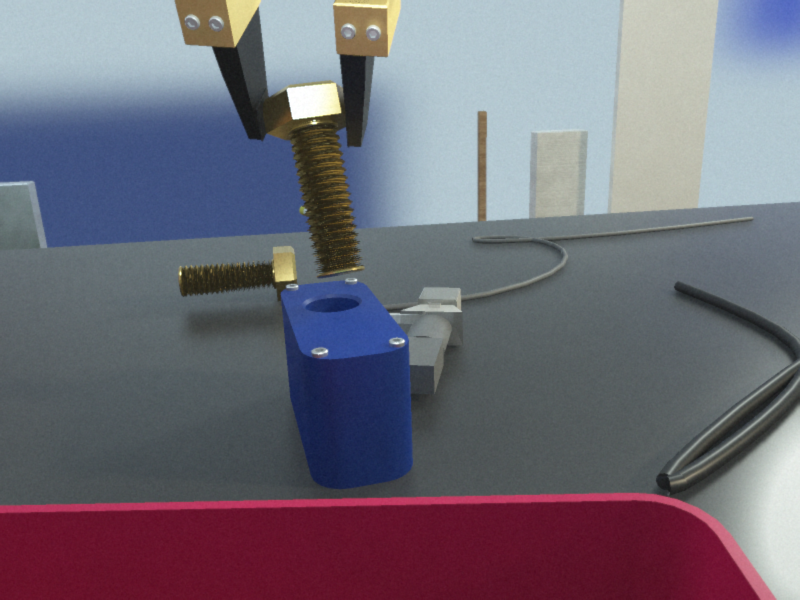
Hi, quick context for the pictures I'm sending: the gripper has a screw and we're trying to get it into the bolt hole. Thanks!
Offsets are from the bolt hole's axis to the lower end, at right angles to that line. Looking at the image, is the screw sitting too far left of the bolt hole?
No
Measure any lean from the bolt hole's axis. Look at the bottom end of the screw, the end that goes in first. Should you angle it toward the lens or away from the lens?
away
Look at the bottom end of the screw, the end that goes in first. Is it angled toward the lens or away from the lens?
toward
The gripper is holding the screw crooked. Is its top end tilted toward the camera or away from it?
away
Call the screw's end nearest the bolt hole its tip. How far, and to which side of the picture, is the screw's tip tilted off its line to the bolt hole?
7.2° to the right
